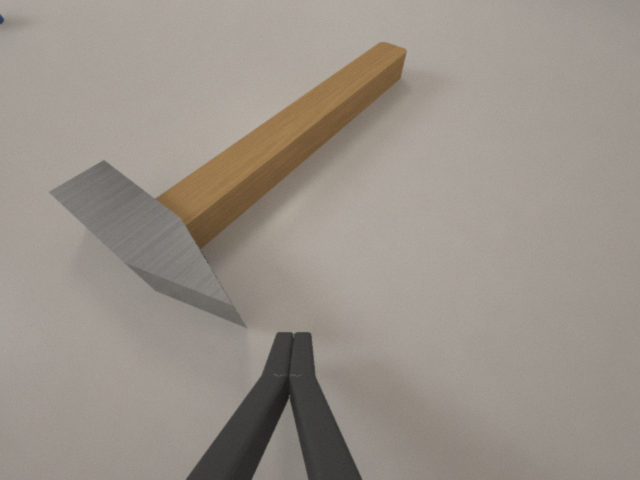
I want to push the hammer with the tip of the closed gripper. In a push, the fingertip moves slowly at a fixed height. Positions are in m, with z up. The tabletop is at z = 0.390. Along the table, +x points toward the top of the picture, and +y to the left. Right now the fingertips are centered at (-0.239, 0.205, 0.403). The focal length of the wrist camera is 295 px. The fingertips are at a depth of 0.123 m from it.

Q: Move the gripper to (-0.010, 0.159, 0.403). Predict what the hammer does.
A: It slides, and turns counterclockwise by about 10° (seen from above).
